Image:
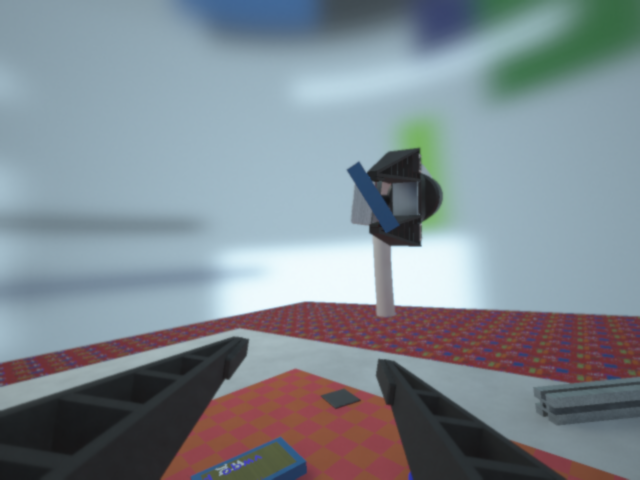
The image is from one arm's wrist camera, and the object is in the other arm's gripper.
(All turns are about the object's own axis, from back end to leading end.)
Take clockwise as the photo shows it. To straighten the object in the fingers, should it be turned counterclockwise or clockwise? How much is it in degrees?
clockwise, 29.8 degrees

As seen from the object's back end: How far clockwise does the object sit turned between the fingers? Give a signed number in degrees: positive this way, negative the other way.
29.8

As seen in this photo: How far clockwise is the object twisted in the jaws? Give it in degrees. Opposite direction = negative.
-29.8

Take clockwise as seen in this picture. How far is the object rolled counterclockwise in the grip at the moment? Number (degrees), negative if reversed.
29.8
